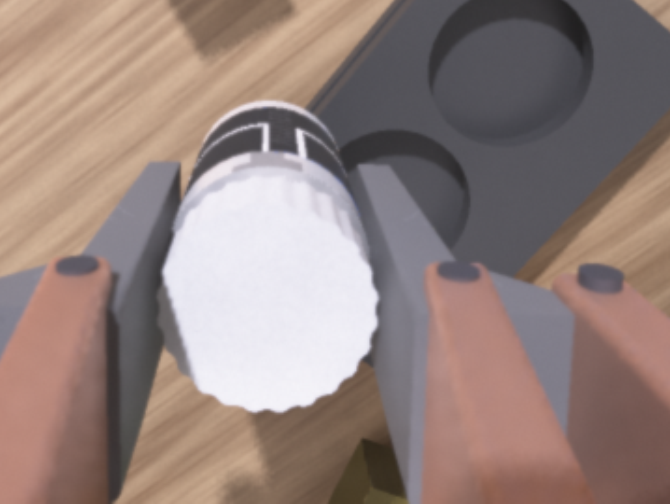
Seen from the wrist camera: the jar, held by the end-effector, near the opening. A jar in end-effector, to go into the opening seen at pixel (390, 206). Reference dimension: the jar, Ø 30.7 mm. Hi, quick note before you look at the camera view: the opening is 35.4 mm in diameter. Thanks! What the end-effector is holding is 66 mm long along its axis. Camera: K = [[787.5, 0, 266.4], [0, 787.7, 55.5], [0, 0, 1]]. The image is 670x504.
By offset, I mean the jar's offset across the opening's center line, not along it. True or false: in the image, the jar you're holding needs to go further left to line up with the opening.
False
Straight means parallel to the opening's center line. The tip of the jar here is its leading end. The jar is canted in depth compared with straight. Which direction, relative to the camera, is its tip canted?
Away from the camera
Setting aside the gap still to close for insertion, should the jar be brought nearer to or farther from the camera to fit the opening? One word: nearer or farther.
farther
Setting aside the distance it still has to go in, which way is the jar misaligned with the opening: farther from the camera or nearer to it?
Nearer
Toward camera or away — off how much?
16.1 mm toward the camera.
